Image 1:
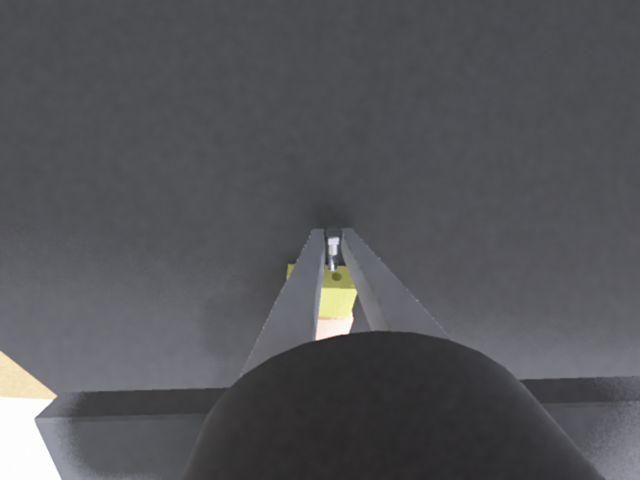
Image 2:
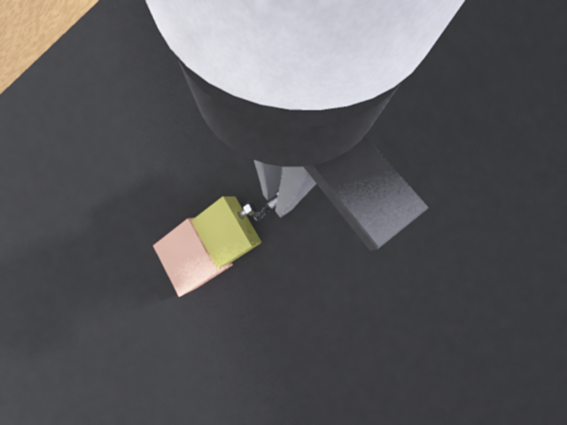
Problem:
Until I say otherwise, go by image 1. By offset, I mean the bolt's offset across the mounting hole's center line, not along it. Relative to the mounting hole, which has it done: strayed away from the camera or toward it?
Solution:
toward
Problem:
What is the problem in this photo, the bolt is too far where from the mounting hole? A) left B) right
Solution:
A
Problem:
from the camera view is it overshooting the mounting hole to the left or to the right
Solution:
to the left
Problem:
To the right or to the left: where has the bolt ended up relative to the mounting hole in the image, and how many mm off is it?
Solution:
To the left, 4 mm
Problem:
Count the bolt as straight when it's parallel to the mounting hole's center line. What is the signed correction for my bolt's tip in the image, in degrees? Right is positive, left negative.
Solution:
-5.6°
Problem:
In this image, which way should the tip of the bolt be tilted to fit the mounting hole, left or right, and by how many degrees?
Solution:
Left, 5.6 degrees
